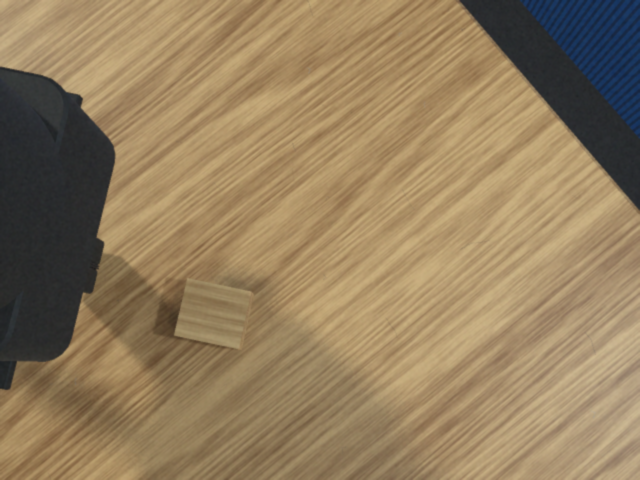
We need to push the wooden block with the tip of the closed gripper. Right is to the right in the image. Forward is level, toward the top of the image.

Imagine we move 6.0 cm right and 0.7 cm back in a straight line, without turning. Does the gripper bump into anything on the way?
Yes
